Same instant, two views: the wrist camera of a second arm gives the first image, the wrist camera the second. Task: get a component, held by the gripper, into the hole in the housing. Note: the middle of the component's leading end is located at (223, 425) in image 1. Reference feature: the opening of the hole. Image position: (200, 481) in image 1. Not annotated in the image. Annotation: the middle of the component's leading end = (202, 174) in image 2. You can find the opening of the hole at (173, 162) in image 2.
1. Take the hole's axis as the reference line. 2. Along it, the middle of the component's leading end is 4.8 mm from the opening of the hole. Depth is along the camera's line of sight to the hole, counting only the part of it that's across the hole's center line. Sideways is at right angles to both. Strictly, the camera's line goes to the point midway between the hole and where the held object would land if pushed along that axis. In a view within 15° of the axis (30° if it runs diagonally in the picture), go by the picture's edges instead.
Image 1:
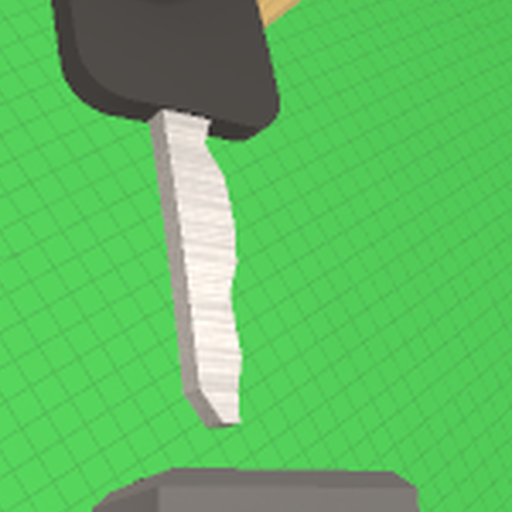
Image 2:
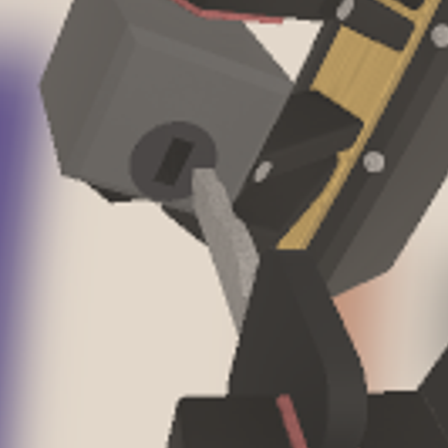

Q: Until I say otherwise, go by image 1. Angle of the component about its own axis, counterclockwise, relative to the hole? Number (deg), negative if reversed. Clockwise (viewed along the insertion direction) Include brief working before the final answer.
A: Across its leading end, its midline runs from (214, 425) to (231, 425)
Matched to the hole, that would run from (213, 425) to (233, 425)
So it's rolled about 17° counterclockwise
Final answer: 17
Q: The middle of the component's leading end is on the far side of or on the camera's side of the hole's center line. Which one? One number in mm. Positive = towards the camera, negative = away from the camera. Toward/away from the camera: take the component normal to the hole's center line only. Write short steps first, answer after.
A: Image 1: leading end at (223, 425), hole at (200, 481)
Image 2: leading end at (202, 174), hole at (173, 162)
Let g be the gap along the axis, d the offset away from image 1's camera, and s the offset to the right in image 1
s ≈ 2.3 mm
In image 1 it looks 5.0 mm out along the axis: 1.0 g - 0.09 d = 5.0
In image 2 it looks 3.1 mm out along the axis: 0.53 g - 0.78 d - 0.34 s = 3.1
Solving: g = 4.8 mm, d = -1.7 mm
Final answer: 1.7
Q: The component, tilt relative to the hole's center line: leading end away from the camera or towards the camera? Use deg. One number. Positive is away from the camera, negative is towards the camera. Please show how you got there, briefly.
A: Leading end at (223, 425)
30 mm back along its center line: (183, 126)
If it were straight, that would be at (199, 122)
The difference has a component of 2.1 px away from the camera
At about 4.5 px/mm, that's 2.1 / 4.5 = 0.5 mm
Its tail end leans asin(0.5 / 30) = 1° that way, so its leading end points towards the camera
Final answer: -1
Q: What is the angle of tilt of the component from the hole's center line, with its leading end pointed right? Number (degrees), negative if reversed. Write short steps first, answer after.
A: Leading end at (223, 425)
30 mm back along its center line: (183, 126)
If it were straight, that would be at (199, 122)
The difference has a component of 15.6 px left
At about 10.1 px/mm, that's 15.6 / 10.1 = 1.5 mm
Its tail end leans asin(1.5 / 30) = 3° that way, so its leading end points right
Final answer: 3
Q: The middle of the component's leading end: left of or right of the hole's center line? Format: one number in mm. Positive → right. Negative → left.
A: 2.3
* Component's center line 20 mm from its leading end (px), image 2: (236, 264)
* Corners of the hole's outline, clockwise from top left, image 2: (173, 136), (194, 143), (173, 186), (152, 180)
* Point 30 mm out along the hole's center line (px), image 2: (233, 291)
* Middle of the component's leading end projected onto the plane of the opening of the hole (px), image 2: (193, 157)
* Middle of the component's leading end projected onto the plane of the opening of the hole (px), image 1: (225, 478)
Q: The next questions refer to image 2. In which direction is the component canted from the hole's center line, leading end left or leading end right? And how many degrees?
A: 3° right
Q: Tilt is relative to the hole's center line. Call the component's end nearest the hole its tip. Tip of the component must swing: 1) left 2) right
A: 1
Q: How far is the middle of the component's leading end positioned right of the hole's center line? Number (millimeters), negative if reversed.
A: 2.8
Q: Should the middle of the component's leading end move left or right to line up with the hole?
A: Left
